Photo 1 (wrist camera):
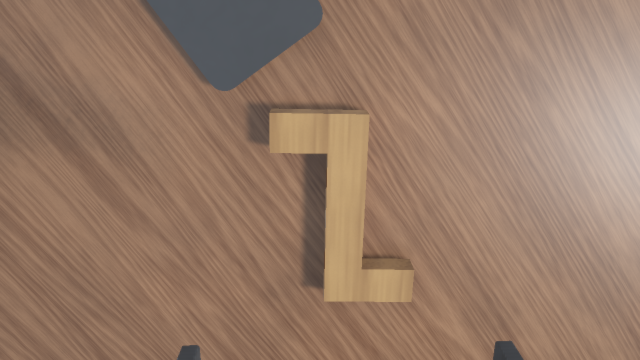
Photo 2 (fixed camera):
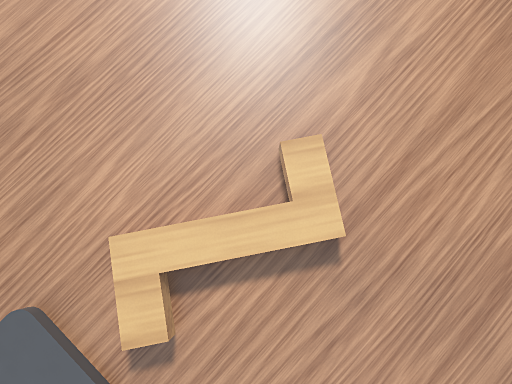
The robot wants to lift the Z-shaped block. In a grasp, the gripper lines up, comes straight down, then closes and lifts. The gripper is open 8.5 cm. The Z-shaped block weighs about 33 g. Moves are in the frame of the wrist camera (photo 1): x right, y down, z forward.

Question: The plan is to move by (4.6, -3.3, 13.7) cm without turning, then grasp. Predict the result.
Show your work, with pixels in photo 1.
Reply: Open fingertips: (339, 212) and (484, 211)
Their height above the table: 0.9 cm
Way in: a finger hits the Z-shaped block at (332, 208).
Answer: A finger hits the Z-shaped block on the way in.
